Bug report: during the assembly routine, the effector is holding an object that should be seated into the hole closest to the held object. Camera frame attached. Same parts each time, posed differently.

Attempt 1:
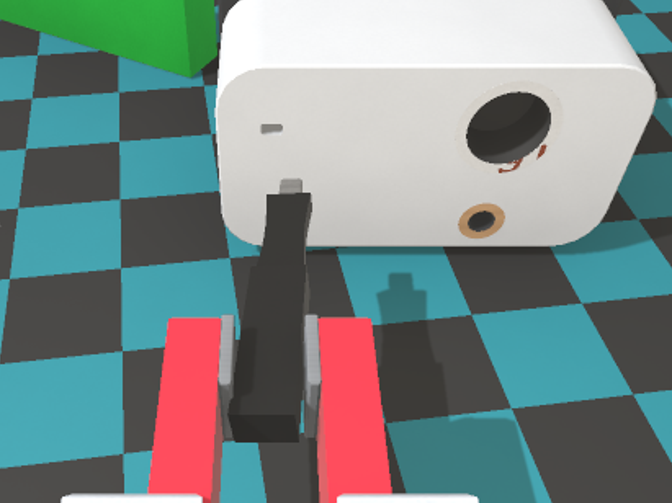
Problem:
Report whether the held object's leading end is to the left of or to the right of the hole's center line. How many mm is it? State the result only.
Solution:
right, 4.3 mm
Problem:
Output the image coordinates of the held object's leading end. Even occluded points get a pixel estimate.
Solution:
(291, 183)
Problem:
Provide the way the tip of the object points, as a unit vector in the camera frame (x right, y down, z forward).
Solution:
[0.09, -0.74, 0.66]

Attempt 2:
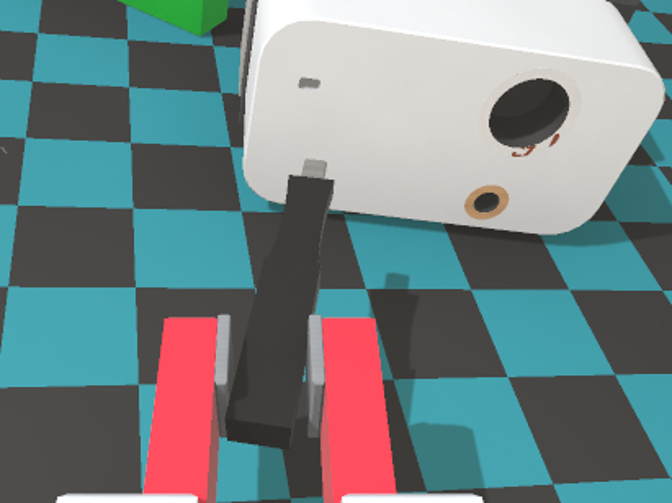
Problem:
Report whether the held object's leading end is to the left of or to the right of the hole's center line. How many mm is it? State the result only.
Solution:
right, 0.2 mm
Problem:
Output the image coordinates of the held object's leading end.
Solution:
(315, 164)
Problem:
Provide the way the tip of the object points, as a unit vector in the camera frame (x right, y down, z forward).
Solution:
[0.17, -0.80, 0.57]
